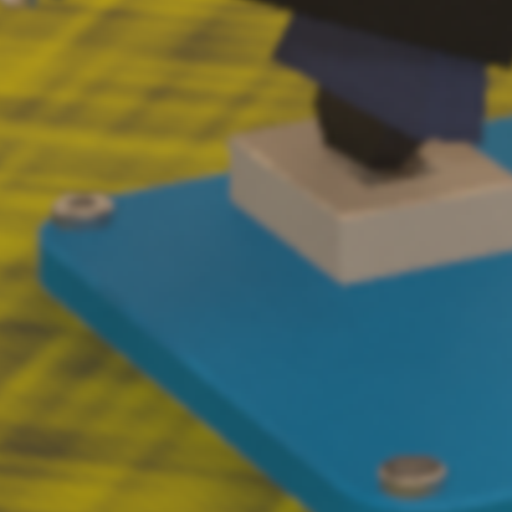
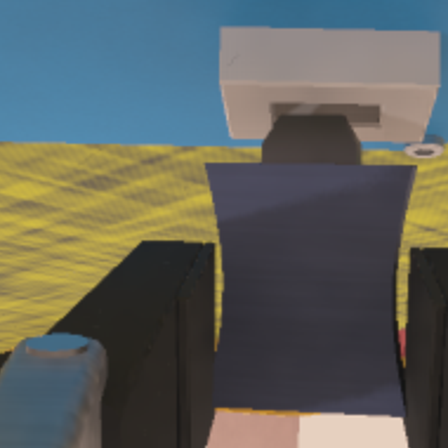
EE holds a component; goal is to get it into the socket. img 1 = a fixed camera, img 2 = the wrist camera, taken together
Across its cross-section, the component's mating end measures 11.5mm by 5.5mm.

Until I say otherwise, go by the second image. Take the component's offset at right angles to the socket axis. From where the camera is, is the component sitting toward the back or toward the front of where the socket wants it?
front

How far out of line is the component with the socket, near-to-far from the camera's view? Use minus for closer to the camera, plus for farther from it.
-2.4 mm

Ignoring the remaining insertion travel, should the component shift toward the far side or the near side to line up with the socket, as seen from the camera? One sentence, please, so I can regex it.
It should shift toward the far side.

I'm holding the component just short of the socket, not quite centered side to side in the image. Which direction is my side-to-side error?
Leftward.

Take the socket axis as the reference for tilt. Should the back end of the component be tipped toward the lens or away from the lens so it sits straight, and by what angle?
Toward the lens, 18.0°

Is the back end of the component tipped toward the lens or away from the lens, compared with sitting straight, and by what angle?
Away from the lens, 18.0°

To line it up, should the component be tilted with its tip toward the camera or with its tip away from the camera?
Tilt it 18.0° with its tip away from the camera.
